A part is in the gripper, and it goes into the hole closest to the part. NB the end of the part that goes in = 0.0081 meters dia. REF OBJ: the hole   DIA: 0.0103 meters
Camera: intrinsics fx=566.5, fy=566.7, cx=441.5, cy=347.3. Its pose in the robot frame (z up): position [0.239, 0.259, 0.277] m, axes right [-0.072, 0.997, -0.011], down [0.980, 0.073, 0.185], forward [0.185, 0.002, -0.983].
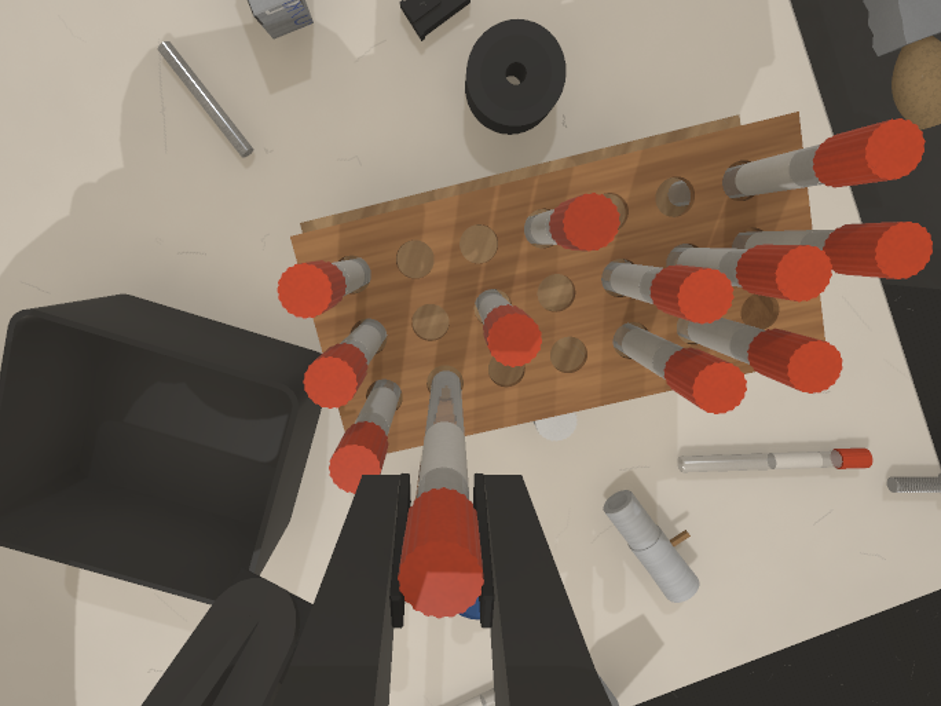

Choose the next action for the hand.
It's lined up and straight, so guide it straight in.
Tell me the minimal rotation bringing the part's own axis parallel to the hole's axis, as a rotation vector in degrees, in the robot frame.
[0, 0, 0]
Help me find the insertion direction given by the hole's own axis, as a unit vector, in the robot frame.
[0.00, 0.00, -1.00]
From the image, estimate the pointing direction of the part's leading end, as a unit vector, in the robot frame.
[0.00, 0.00, -1.00]
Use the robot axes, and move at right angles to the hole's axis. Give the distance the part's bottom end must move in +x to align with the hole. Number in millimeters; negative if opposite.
0.1
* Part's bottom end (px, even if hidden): (446, 384)
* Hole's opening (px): (445, 383)
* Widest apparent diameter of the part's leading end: 26 px
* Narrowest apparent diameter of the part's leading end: 25 px
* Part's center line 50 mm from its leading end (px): (444, 449)
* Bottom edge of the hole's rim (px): (445, 400)
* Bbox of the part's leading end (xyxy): [433, 371, 459, 396]
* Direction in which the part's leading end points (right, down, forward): [0.01, -0.19, 0.98]
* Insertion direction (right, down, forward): [0.01, -0.18, 0.98]
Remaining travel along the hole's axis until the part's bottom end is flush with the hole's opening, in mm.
Unclear from nearly end-on: probably 0 to 7 mm. A look from the side would settle it.
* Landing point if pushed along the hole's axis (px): (446, 383)
